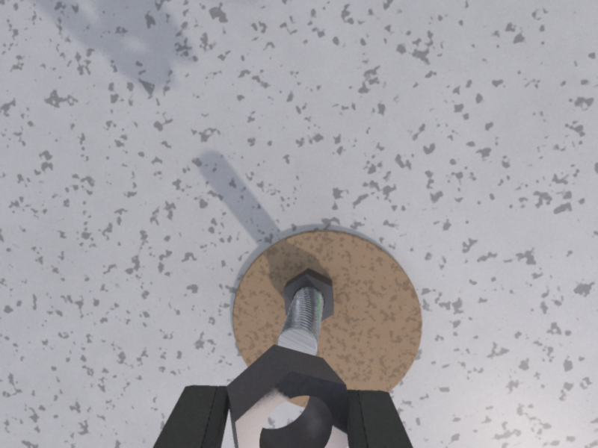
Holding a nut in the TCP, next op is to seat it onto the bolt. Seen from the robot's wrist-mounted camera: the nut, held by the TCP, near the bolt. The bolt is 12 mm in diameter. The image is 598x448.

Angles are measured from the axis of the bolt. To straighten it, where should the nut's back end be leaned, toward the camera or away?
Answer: It should be leaned away from the camera.
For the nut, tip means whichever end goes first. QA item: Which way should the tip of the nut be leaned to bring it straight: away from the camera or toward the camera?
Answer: The tip should be leaned 8° toward the camera.
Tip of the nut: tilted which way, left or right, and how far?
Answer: 26° to the left
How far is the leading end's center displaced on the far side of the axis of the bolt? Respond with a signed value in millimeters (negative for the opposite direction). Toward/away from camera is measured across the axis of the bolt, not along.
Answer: -5
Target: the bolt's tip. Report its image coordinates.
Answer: (296, 347)
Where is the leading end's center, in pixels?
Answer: (279, 397)
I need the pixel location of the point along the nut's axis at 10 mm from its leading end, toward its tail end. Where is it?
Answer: (296, 432)
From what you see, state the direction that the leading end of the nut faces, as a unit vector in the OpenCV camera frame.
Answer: [-0.34, -0.10, 0.93]
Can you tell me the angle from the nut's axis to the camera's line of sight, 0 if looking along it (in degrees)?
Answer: 37°
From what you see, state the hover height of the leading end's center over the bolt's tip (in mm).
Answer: 30 mm
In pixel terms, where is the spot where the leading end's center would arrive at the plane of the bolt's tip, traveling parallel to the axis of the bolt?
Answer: (298, 330)
